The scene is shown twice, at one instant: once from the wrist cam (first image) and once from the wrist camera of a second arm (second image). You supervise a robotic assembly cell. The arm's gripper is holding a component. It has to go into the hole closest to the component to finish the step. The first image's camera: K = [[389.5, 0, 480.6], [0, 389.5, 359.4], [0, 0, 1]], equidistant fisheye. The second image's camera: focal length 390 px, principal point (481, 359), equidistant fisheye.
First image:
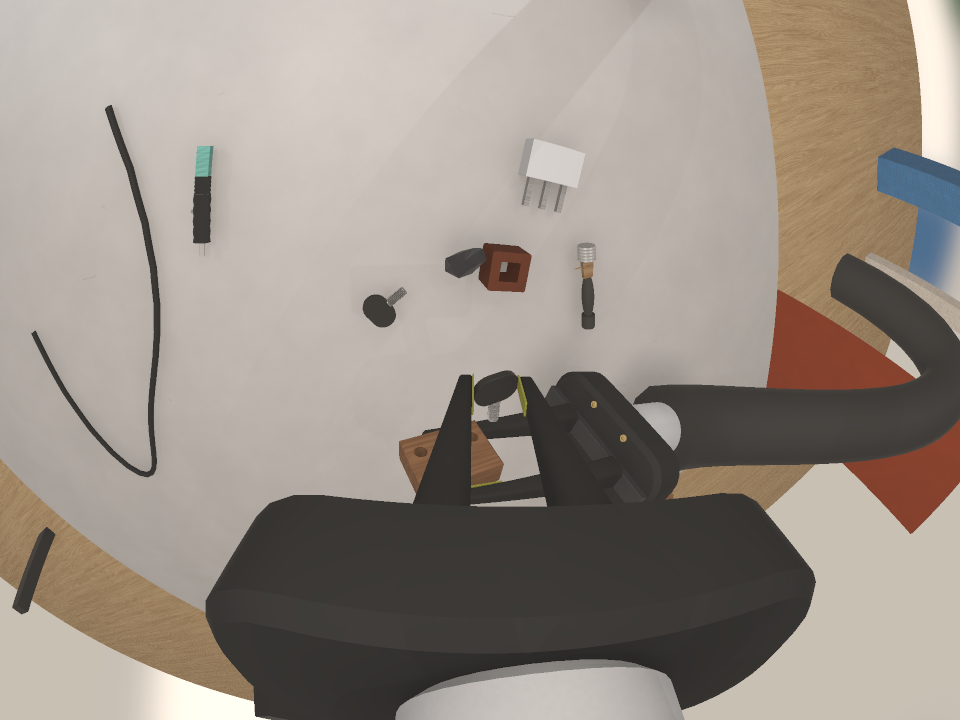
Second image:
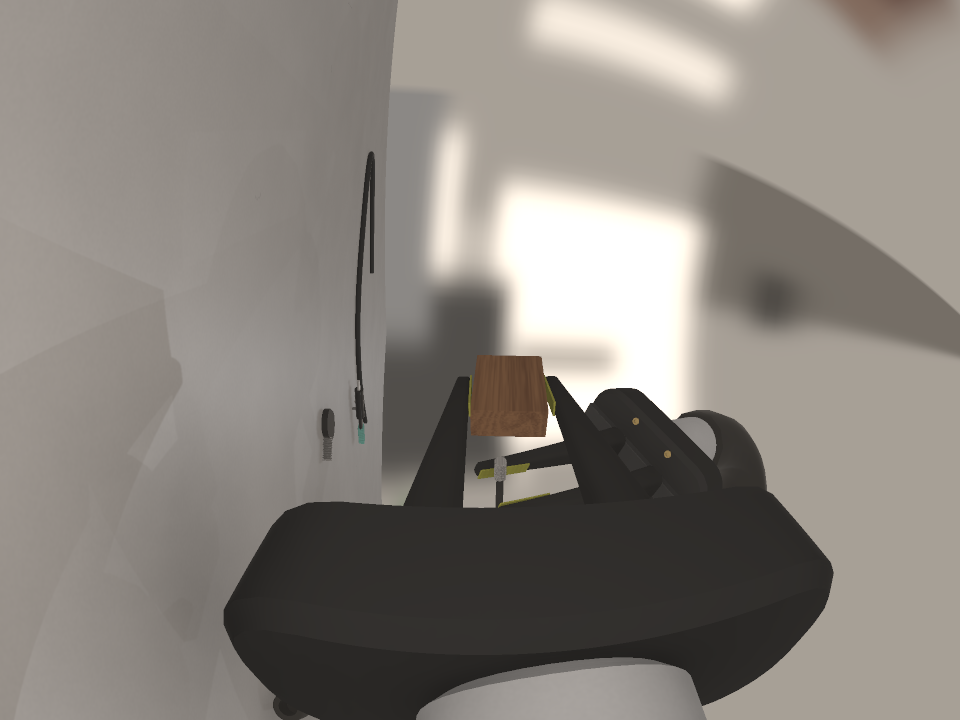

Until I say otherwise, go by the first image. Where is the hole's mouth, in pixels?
(472, 436)
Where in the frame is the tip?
(492, 418)
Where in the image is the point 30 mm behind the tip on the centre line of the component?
(497, 375)
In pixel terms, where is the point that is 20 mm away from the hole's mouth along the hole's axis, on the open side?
(476, 410)
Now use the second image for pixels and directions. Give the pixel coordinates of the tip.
(500, 461)
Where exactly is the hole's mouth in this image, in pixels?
(496, 427)
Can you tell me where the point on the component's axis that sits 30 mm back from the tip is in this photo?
(499, 495)
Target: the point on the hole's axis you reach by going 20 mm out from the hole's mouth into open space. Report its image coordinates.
(495, 456)
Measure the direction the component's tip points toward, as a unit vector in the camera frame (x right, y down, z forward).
[-0.02, -0.79, -0.61]
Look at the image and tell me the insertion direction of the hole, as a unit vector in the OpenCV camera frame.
[-0.01, -0.85, -0.53]
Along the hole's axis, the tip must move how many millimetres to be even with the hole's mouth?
13 mm
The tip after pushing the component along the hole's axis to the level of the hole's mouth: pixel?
(501, 440)
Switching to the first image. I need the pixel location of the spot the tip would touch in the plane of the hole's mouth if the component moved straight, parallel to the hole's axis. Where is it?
(488, 434)
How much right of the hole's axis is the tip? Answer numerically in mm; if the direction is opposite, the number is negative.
9
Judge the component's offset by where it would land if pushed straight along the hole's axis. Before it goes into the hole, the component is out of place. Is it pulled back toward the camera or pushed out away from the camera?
Pushed out
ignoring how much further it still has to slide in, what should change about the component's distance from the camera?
make it closer
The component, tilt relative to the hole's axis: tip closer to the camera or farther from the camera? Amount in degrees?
farther, 4 deg
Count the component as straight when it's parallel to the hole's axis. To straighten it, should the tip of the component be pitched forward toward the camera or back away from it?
The tip should be pitched forward toward the camera.
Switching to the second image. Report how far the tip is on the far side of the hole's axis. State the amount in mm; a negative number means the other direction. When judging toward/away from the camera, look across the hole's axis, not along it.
-9
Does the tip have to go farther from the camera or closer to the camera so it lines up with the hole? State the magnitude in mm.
farther, 9 mm
